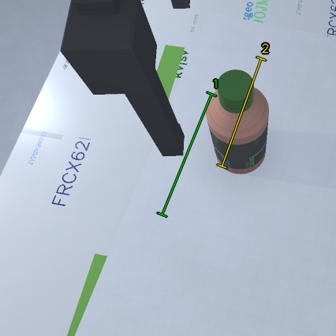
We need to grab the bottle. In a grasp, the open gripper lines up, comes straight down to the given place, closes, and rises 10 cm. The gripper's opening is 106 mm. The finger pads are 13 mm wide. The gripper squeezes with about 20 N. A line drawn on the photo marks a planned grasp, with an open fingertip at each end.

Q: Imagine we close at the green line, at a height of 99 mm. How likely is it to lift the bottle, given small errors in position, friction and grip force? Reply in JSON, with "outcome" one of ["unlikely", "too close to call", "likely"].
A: {"outcome": "unlikely"}
